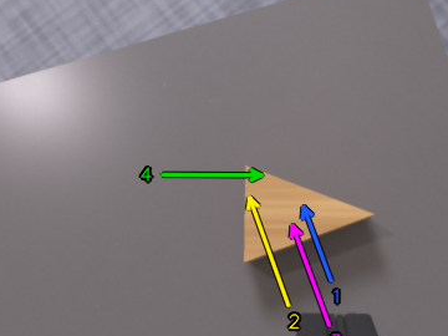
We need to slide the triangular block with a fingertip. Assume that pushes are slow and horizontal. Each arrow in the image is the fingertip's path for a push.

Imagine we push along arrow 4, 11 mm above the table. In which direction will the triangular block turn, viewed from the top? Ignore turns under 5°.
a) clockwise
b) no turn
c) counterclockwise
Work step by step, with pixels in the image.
The push goes from (163, 174) to (261, 175).
In the image, it goes mostly right.
The center of mass is at (288, 215).
The push's line passes above the center of mass.
Pushing right, above the center of mass, turns it clockwise.
Answer: a
